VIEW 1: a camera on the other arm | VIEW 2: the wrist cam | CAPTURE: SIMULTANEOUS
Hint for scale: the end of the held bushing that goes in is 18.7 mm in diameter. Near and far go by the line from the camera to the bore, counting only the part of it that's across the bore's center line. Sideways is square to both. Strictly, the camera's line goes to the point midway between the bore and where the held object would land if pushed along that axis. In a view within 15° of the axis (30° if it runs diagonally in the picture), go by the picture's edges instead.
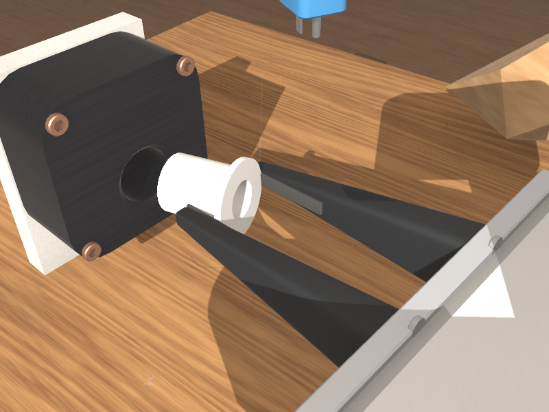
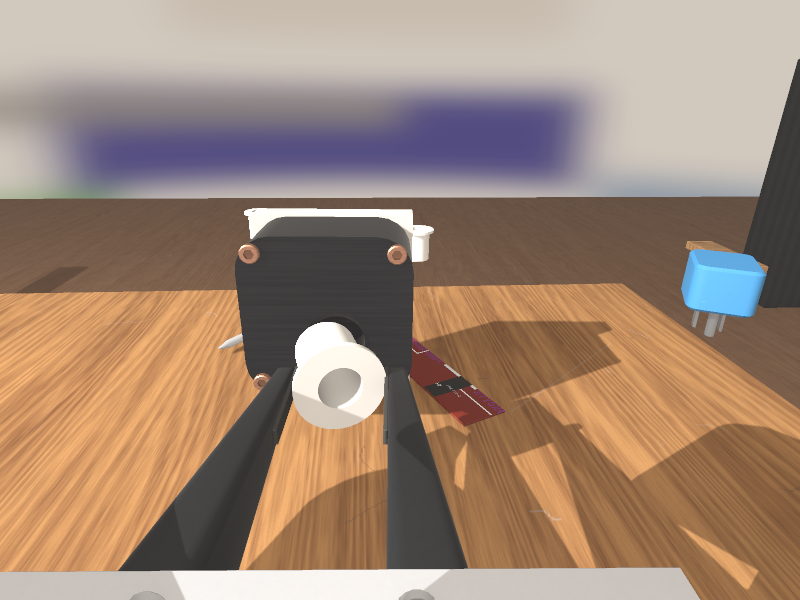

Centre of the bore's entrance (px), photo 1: [148, 177]
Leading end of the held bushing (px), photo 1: [175, 182]
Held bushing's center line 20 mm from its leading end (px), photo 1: [231, 197]
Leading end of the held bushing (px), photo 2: [325, 349]
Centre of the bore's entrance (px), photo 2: [336, 344]
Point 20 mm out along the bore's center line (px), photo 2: [330, 374]
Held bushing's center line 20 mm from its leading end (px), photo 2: [338, 381]
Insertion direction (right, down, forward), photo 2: [-0.02, -0.38, 0.93]
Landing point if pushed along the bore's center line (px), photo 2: [331, 326]
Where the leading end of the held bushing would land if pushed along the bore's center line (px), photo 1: [141, 162]

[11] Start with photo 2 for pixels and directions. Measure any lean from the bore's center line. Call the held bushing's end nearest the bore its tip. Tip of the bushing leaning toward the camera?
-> No

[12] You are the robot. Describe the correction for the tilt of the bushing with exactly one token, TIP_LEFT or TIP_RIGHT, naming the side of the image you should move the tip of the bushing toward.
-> TIP_RIGHT

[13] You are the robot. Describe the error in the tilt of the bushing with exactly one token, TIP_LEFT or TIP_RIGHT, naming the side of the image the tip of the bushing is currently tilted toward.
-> TIP_LEFT

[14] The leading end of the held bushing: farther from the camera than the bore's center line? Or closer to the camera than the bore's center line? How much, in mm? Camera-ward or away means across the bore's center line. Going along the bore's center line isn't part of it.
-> Closer, 6.0 mm

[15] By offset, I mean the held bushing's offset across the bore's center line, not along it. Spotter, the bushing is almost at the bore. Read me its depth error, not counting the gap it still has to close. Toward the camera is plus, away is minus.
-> +6.0 mm

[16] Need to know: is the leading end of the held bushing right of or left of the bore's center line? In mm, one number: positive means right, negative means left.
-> -3.1

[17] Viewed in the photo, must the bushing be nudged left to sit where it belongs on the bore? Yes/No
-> No
